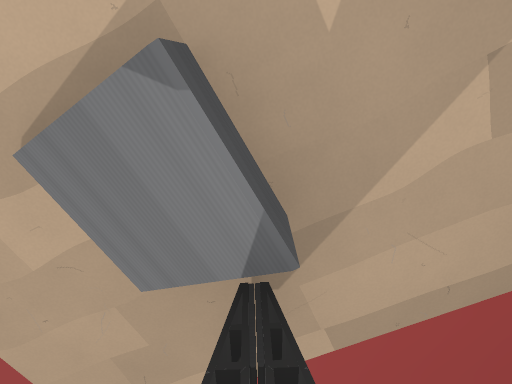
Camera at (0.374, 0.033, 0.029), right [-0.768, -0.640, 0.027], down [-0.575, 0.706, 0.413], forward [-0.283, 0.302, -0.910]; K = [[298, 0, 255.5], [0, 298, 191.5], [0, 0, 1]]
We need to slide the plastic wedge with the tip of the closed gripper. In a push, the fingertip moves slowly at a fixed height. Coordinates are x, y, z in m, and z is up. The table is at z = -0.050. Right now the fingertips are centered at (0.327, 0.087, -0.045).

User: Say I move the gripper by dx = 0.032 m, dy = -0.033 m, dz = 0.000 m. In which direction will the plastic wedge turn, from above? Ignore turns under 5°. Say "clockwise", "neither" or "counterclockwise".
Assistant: counterclockwise

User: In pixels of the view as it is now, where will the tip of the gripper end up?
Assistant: (239, 167)

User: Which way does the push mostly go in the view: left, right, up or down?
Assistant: up
